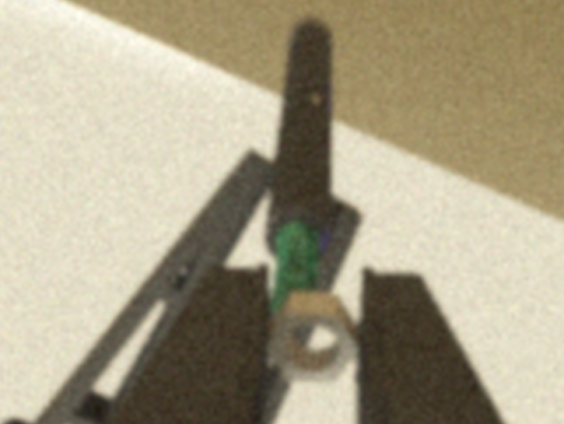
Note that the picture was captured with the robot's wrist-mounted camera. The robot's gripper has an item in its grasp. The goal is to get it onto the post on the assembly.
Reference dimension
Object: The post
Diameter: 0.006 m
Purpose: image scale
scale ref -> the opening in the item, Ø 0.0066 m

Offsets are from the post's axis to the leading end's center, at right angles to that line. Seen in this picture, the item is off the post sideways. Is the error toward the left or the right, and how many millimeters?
Toward the right, 3 mm

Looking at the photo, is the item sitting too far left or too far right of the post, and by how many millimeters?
Too far right, 3 mm
